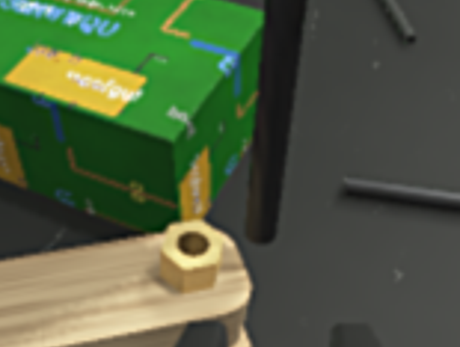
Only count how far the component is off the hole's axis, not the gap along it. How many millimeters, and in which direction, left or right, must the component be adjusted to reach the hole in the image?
17.4 mm, left
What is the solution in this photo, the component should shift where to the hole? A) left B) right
A
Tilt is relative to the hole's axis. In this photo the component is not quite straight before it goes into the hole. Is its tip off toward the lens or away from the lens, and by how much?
Away from the lens, 2°
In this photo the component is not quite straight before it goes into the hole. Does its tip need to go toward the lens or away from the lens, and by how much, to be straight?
Toward the lens, 2°
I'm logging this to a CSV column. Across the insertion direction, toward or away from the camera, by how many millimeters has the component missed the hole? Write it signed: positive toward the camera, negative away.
-7.5
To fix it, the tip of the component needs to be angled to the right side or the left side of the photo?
It needs to be angled to the left side.
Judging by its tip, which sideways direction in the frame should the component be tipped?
Left
